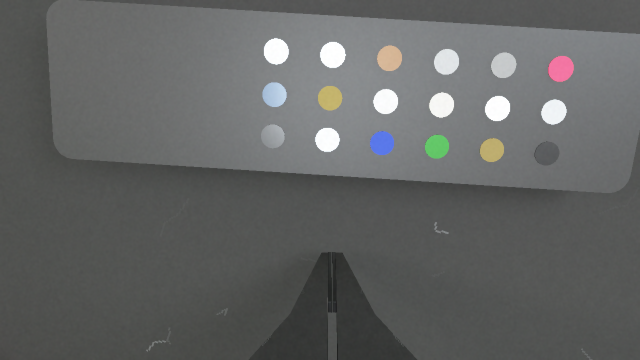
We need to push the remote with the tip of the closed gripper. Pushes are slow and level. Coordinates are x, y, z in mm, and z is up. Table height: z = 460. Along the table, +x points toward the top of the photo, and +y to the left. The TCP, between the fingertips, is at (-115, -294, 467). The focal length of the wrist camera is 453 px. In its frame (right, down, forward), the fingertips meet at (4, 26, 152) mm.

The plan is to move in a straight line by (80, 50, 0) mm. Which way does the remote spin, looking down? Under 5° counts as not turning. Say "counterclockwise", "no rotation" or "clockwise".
clockwise

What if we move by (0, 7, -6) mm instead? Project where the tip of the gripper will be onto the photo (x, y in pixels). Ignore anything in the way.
(311, 250)

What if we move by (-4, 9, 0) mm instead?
(305, 268)

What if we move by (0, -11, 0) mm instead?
(364, 256)
